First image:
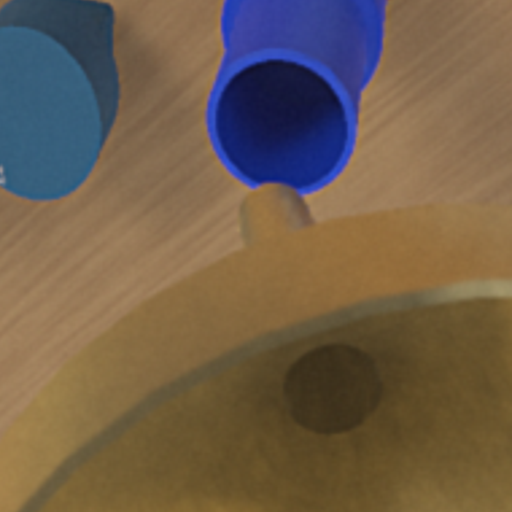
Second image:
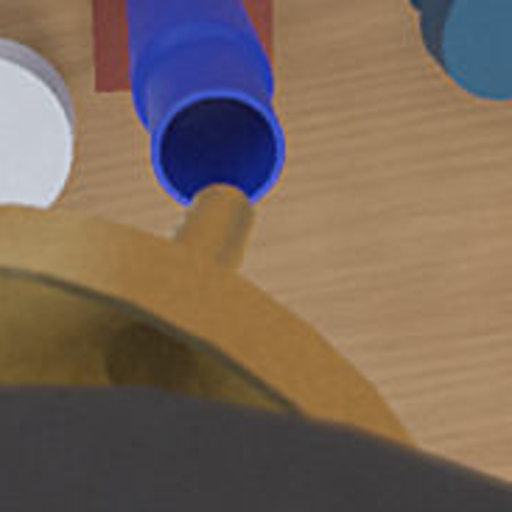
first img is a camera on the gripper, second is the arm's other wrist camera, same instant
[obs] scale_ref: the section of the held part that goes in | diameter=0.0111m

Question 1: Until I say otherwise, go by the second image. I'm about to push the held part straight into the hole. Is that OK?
No. Swing the held part's tail end 14° right and 4° to the far side, pivoting on its leading end. Then push it straight in.
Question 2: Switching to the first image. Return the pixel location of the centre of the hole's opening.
[281, 127]
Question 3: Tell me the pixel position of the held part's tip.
[274, 219]
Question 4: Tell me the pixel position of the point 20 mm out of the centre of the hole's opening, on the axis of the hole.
[266, 193]
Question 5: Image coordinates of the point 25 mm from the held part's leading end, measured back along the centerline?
[304, 306]
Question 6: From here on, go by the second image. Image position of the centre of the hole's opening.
[217, 152]
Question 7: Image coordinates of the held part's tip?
[222, 216]
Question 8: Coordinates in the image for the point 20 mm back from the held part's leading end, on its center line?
[193, 274]
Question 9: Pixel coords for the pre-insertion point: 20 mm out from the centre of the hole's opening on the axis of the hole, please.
[229, 199]
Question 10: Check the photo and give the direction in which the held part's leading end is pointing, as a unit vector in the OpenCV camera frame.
[0.34, -0.26, 0.91]
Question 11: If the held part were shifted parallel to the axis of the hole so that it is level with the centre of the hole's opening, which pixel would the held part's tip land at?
[207, 149]
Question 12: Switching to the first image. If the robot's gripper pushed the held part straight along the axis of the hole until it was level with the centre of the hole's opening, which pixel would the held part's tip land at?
[293, 125]
